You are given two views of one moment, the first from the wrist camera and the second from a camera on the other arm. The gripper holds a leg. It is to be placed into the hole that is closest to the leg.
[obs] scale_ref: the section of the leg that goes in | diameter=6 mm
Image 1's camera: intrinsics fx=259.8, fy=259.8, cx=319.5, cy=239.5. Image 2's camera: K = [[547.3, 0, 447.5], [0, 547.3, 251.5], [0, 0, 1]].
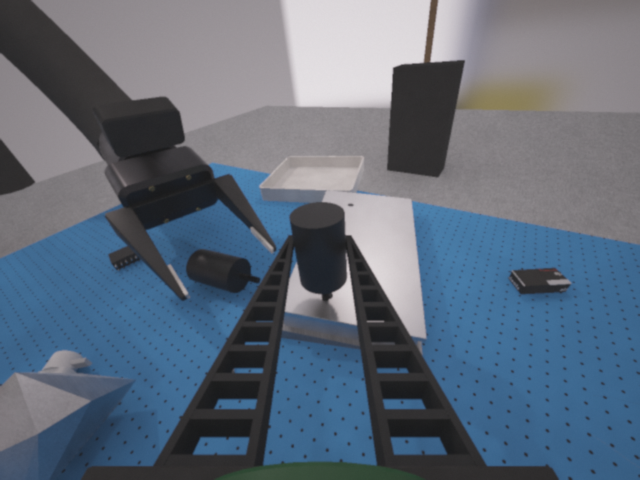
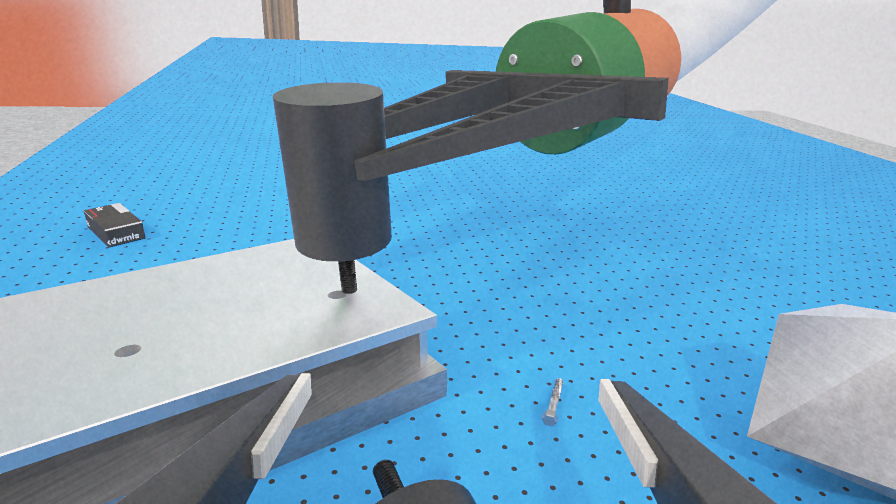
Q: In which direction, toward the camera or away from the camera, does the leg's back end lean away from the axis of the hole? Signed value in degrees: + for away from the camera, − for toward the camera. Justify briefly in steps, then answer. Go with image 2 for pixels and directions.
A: If it were straight, the leg would be seen about 66° from end-on
It's seen about 58° from end-on
Its back end leans 66 - 58 = 8° toward the camera, so its tip points away from the camera
=> -8
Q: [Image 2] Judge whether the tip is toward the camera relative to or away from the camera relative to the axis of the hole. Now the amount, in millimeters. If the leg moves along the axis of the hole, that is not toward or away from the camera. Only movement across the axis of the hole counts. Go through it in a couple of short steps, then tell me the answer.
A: Image 2: tip at (349, 290), hole at (337, 294)
Image 1: tip at (325, 298), hole at (328, 295)
Let g be the gap along the axis, d the offset away from image 2's camera, and s the offset to the right in image 2
s ≈ 4.4 mm
In image 2 it looks 1.2 mm out along the axis: 0.91 g + 0.42 d = 1.2
In image 1 it looks -1.9 mm across the axis (right is positive): 0.85 d - 0.53 s = -1.9
Solving: g = 1.1 mm, d = 0.5 mm
=> away, 0.5 mm
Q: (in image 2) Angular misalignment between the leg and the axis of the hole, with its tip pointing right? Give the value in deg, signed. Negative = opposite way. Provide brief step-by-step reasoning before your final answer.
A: Tip at (349, 290)
50 mm back along its center line: (335, 159)
If it were straight, that would be at (338, 154)
The difference has a component of 3.7 px left
At about 3.09 px/mm, that's 3.7 / 3.09 = 1.2 mm
Its back end leans asin(1.2 / 50) = 1° that way, so its tip points right
=> 1
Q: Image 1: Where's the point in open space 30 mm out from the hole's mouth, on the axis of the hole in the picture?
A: (329, 267)
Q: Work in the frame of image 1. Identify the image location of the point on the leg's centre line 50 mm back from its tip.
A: (320, 243)
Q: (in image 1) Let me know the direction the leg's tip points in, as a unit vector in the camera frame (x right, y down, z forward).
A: [0.09, 0.83, 0.55]
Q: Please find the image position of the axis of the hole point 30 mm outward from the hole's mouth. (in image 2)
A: (330, 216)
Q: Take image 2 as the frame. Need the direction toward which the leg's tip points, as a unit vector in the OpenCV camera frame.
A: [0.00, 0.88, 0.47]
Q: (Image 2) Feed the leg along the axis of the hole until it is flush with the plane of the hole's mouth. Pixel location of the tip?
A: (349, 292)
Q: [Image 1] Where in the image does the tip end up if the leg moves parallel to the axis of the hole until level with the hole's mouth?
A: (325, 299)
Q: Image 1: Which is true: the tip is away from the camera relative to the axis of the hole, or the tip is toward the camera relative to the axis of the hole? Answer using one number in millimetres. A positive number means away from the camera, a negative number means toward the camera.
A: -4.0
